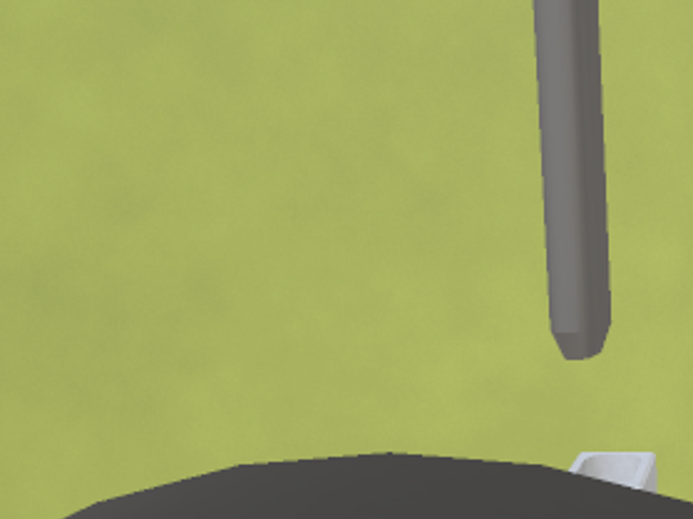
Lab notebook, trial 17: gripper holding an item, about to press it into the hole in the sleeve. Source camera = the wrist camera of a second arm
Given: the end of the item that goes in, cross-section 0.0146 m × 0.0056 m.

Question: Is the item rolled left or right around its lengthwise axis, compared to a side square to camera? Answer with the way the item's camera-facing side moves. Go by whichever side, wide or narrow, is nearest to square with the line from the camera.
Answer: left
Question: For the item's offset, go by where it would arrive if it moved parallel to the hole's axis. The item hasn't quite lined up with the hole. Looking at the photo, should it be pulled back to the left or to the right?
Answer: It should be pulled back to the right.
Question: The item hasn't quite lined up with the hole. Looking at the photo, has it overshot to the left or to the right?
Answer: It has overshot to the left.
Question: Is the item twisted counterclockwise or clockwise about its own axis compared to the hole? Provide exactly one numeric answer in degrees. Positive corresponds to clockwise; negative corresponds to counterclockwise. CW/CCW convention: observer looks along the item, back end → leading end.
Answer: 9
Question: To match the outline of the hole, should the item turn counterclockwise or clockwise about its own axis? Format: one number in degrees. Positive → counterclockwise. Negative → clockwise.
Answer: 9
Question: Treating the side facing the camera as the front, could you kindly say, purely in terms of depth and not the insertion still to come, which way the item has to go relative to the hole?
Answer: Toward the front
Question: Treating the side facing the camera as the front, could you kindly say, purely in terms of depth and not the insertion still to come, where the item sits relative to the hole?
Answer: Behind it
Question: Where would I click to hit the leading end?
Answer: (583, 355)
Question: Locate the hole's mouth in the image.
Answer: (608, 468)
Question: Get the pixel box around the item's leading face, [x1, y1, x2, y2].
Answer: [564, 351, 601, 359]
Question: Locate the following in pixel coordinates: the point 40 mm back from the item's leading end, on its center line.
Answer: (568, 49)
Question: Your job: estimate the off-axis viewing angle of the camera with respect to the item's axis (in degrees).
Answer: 83°
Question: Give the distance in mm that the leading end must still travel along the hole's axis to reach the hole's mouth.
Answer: 7.8 mm
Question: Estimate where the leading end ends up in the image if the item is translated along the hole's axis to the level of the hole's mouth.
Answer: (584, 412)
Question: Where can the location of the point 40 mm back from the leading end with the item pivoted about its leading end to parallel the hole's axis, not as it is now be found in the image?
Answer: (573, 49)
